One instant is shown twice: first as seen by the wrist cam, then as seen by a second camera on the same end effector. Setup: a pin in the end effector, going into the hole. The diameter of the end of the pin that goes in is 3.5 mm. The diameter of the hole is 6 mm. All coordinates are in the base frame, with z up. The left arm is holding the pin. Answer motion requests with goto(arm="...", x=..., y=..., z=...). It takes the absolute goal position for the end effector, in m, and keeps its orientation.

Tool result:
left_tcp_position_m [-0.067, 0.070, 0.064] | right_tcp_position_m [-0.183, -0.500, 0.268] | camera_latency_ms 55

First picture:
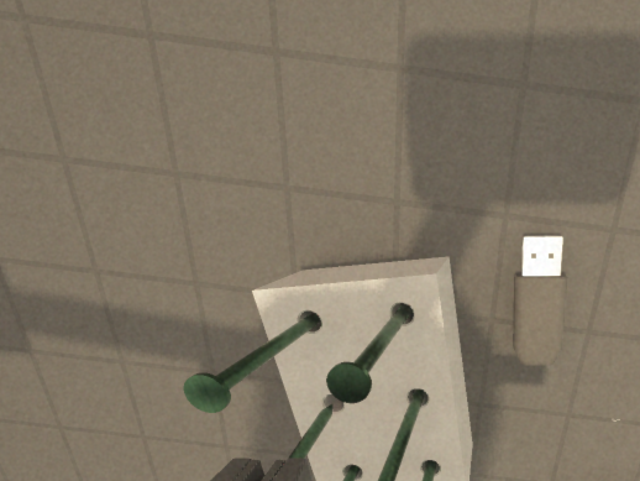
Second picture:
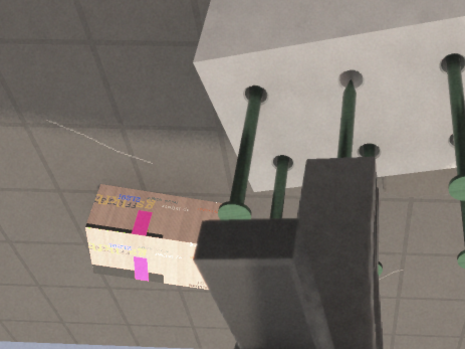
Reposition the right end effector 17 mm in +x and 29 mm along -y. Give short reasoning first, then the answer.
Now at [-0.183, -0.500, 0.268]
Move by [0.017, -0.029, 0.000]
x: -0.183 + 0.017 = -0.166
y: -0.500 - 0.029 = -0.529
z: 0.268 + 0.000 = 0.268
Answer: goto(arm="right", x=-0.166, y=-0.529, z=0.268)
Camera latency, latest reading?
55 ms
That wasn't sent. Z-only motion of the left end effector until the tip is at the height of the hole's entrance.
goto(arm="left", x=-0.067, y=0.070, z=0.064)
